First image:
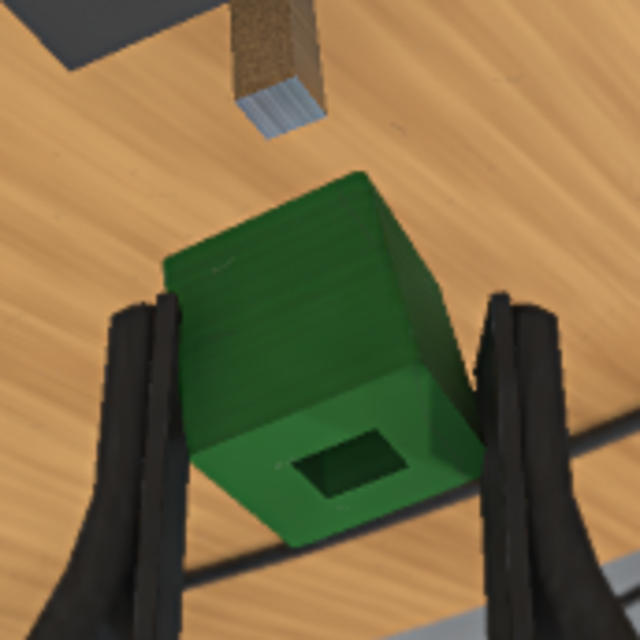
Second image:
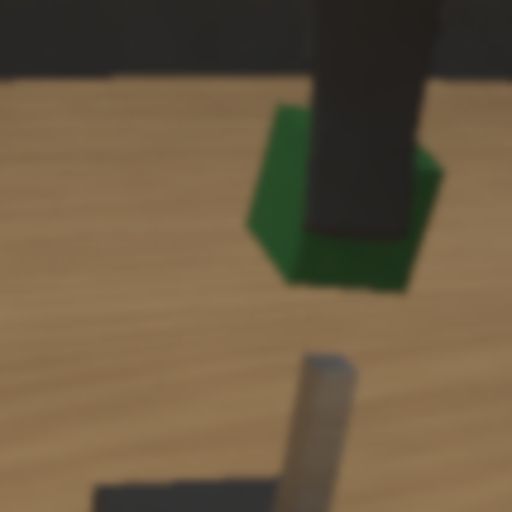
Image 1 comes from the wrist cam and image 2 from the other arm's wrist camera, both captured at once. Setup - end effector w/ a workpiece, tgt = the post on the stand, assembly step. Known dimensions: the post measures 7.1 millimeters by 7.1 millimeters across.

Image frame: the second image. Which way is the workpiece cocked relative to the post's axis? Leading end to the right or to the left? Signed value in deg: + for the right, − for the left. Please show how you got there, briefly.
Leading end at (324, 259)
10 mm back along its center line: (340, 204)
If it were straight, that would be at (334, 200)
The difference has a component of 6.5 px to the right
At about 6.45 px/mm, that's 6.5 / 6.45 = 1.0 mm
Its rear end leans asin(1.0 / 10) = 6° that way, so its leading end points to the left
Answer: -6
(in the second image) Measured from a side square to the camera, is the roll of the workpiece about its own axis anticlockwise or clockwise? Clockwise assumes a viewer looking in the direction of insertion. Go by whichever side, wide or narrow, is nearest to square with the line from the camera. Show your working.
Across its leading end, its midline runs from (263, 254) to (383, 264)
Square to the camera, that would run from (260, 240) to (388, 278)
So it's rolled about 28° anticlockwise
Answer: Anticlockwise
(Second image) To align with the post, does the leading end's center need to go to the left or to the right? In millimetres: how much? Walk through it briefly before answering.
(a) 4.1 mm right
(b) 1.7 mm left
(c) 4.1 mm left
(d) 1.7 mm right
Leading end at (324, 259), post at (331, 362)
Gap along the axis ≈ 17.8 mm
Pushed straight on, it lands at (305, 360)
Its miss has a component of 25.0 px to the left
Scale that way ≈ 6.15 px/mm
Offset = 25.0 / 6.15 = 4.1 mm
Answer: a
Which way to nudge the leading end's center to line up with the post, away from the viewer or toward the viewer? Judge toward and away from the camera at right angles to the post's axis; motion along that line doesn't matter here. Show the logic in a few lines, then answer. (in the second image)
The second image: leading end at (324, 259), post at (331, 362)
The first image: leading end at (305, 274), post at (281, 109)
Let g be the gap along the axis, d the offset away from the second image's camera, and s the offset to the right in the second image
s ≈ -4.1 mm
In the second image it looks 16.0 mm out along the axis: 0.93 g + 0.37 d = 16.0
In the first image it looks 1.0 mm across the axis (right is positive): -1.0 d + 0.08 s = 1.0
Solving: g = 17.7 mm, d = -1.3 mm
Answer: Away
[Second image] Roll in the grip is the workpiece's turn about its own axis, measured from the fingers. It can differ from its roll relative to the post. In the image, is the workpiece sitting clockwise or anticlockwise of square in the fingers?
anticlockwise
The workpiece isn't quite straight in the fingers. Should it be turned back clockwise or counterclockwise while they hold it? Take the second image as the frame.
It should be turned back clockwise, 24 degrees.
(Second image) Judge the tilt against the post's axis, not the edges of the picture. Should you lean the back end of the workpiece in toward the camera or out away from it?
away
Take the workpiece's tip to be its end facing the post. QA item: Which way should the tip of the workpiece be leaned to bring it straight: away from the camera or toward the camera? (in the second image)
The tip should be leaned 6° toward the camera.
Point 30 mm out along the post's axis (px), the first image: (302, 362)
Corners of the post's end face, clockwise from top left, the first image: (233, 101), (296, 76), (327, 116), (266, 140)
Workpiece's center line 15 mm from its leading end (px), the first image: (335, 400)
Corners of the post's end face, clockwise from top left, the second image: (302, 354), (341, 353), (359, 371), (320, 371)
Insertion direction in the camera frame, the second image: [-0.11, 0.83, 0.54]
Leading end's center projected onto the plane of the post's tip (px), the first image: (293, 134)
